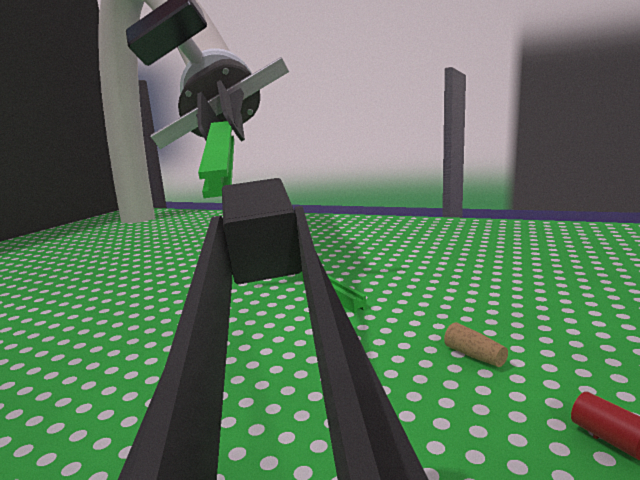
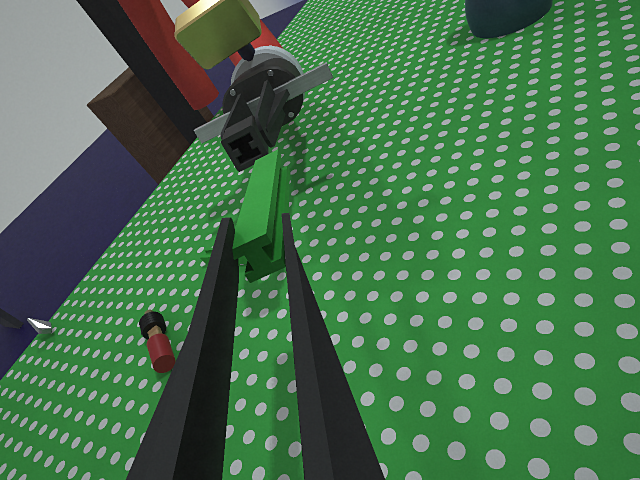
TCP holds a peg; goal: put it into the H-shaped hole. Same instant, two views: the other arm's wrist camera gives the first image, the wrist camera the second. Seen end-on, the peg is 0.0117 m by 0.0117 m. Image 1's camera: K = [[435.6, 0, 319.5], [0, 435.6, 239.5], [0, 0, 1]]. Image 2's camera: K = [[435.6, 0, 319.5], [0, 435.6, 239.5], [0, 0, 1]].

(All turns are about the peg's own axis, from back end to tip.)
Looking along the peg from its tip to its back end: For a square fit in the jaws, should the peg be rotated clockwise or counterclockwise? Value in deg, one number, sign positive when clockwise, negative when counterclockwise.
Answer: -23.7

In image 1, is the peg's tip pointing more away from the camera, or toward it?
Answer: toward

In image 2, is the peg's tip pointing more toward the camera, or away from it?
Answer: away
